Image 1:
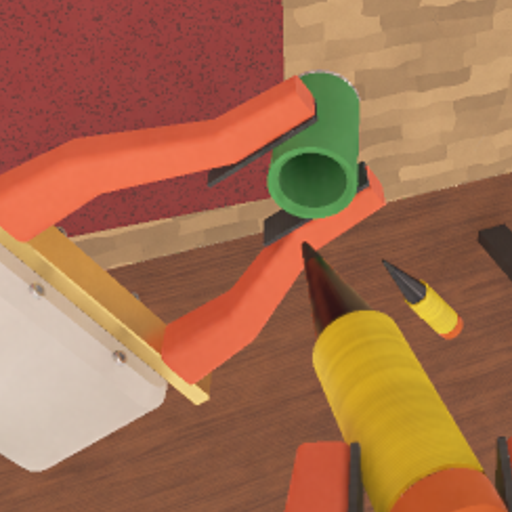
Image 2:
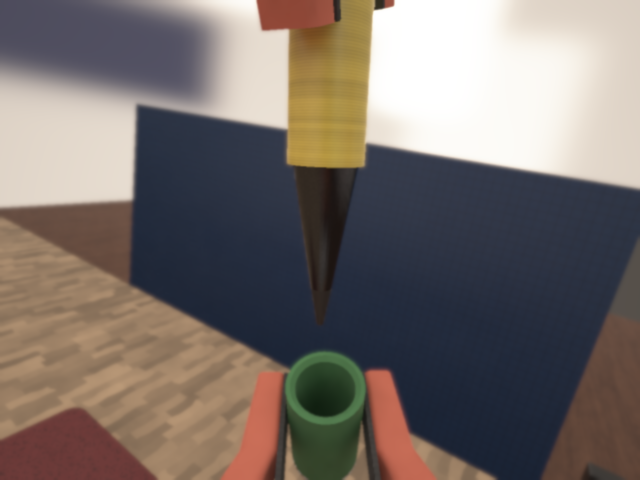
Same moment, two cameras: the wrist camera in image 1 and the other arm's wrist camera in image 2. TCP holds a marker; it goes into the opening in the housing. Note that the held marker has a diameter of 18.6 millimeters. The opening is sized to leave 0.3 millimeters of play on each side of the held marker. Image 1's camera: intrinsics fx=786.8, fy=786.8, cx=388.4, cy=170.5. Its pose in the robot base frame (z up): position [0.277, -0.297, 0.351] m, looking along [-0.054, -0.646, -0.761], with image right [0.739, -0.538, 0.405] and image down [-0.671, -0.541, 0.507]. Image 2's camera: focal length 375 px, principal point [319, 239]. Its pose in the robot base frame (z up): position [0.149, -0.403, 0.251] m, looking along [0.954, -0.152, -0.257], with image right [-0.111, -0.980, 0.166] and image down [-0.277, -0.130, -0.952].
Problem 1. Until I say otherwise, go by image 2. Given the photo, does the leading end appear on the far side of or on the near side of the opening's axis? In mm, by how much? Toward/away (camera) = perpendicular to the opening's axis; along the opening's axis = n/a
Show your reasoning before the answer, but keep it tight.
Image 2: leading end at [319, 323], opening at [325, 385]
Image 1: leading end at [304, 244], opening at [312, 184]
Let g be the gap along the axis, d the offset away from image 2's camera, and s the offset to the right in image 2
s ≈ -1.6 mm
In image 2 it looks 15.4 mm out along the axis: 0.54 g + 0.84 d + 0.01 s = 15.4
In image 1 it looks 15.1 mm out along the axis: 0.61 g - 0.49 d + 0.62 s = 15.1
Solving: g = 27.1 mm, d = 0.9 mm
Answer: far side, 0.9 mm
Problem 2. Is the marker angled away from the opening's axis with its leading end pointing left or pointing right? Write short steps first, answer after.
Leading end at [319, 323]
50 mm back along its center line: [326, 131]
If it were straight, that would be at [319, 148]
The difference has a component of 7.1 px right
At about 4.68 px/mm, that's 7.1 / 4.68 = 1.5 mm
Its tail end leans asin(1.5 / 50) = 2° that way, so its leading end points left
Answer: left
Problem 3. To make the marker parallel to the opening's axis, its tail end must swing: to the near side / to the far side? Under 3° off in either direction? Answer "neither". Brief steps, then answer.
If it were straight, the marker would be seen about 41° from end-on
It's seen about 62° from end-on
Its tail end leans 62 - 41 = 21° to the far side, so its leading end points to the near side
Answer: near side
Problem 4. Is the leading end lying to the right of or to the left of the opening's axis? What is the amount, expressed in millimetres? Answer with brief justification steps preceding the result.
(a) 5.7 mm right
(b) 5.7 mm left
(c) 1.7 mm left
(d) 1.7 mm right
Leading end at [319, 323], opening at [325, 385]
Gap along the axis ≈ 27.3 mm
Pushed straight in, it lands at [320, 382]
Its miss has a component of 5.3 px left
Scale that way ≈ 3.2 px/mm
Offset = 5.3 / 3.2 = 1.7 mm
Answer: c
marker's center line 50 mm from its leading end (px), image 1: [369, 372]
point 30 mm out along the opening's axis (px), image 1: [304, 257]
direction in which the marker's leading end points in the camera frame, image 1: [-0.34, -0.42, 0.84]
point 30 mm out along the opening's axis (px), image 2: [326, 319]
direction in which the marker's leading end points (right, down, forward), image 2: [-0.03, 0.97, 0.26]
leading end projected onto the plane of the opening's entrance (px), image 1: [311, 178]
